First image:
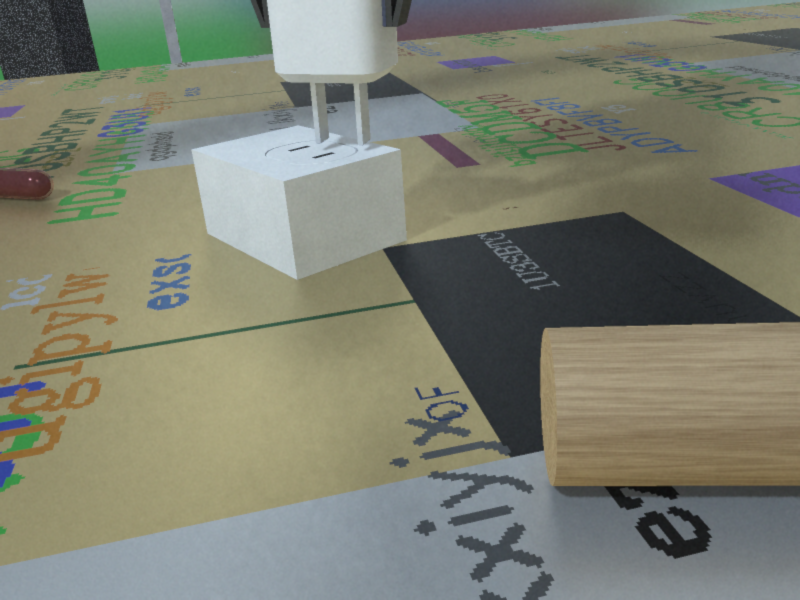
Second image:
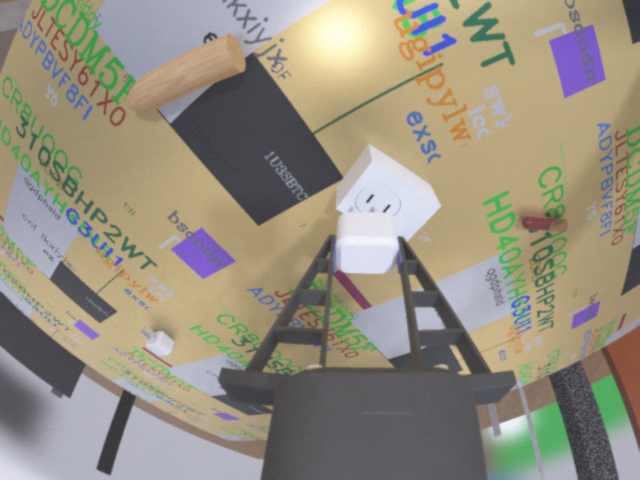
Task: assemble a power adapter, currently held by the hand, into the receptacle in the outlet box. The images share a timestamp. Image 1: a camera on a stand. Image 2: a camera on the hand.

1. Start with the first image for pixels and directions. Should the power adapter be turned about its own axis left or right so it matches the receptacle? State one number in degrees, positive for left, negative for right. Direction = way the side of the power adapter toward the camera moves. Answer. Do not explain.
33
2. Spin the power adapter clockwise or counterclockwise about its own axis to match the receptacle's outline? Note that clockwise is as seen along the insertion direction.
clockwise
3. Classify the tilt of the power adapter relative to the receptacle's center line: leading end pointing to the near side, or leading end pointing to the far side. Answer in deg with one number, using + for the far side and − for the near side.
1
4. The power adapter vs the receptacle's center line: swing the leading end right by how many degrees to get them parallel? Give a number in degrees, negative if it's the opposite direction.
1
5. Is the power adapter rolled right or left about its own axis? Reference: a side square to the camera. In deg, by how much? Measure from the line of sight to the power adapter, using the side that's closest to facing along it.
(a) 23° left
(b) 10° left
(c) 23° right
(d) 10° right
a
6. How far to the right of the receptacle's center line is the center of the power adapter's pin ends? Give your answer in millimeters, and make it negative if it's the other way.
9.4
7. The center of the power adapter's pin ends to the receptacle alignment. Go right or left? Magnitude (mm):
9.4 mm left
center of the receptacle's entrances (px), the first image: x=311, y=151
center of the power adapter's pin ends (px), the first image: x=343, y=142
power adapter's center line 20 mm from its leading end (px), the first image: x=337, y=69
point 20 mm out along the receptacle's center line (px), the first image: x=302, y=79
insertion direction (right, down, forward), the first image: [0.07, 0.90, 0.43]
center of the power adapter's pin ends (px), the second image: x=364, y=210
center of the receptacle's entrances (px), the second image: x=378, y=203
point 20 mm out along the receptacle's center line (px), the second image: x=382, y=223
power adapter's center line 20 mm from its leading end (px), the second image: x=365, y=229
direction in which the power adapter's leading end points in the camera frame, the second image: [0.08, -0.61, 0.79]
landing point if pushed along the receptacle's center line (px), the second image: x=363, y=208
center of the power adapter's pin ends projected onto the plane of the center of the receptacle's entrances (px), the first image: x=344, y=148
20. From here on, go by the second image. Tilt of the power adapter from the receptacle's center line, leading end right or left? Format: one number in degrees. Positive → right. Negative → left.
1
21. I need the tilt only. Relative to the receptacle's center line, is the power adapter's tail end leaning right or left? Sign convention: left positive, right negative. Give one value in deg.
1
